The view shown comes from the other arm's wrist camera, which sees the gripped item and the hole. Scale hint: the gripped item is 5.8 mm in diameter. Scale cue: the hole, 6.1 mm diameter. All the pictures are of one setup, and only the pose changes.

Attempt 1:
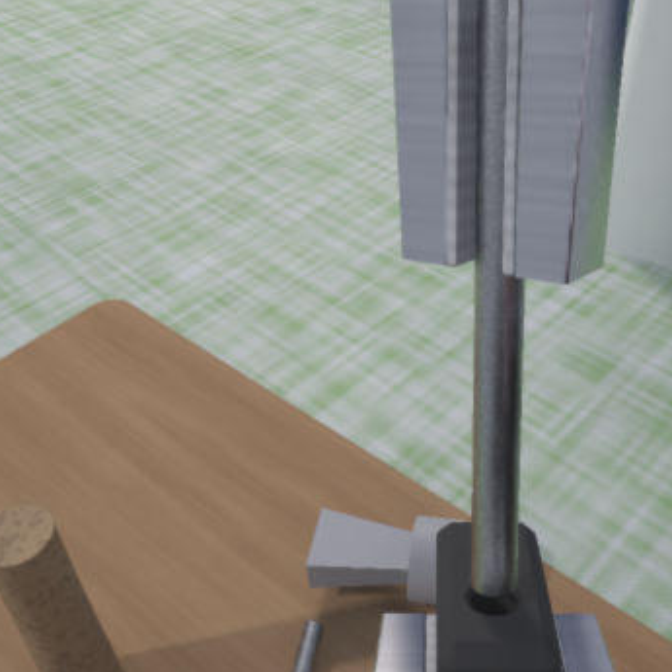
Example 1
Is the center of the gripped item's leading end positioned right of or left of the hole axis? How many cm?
0.0 cm

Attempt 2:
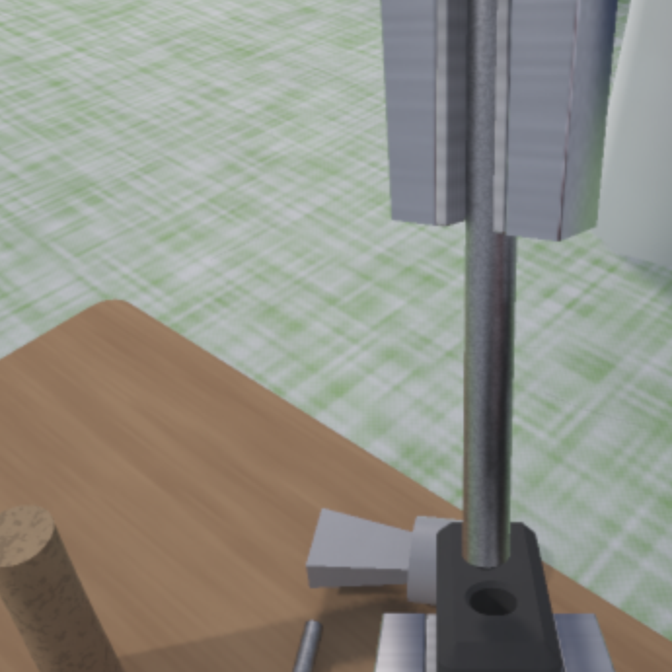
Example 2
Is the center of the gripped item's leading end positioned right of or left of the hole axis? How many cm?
0.1 cm left

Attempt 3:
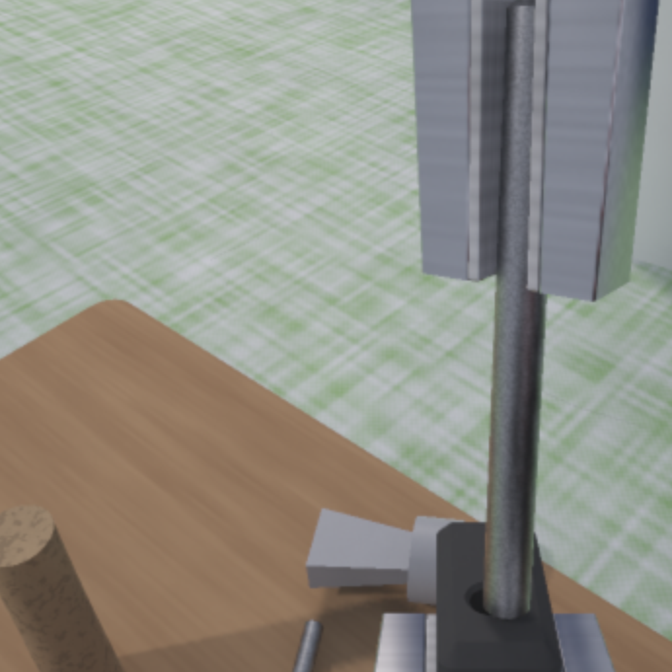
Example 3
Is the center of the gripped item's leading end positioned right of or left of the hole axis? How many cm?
0.2 cm right
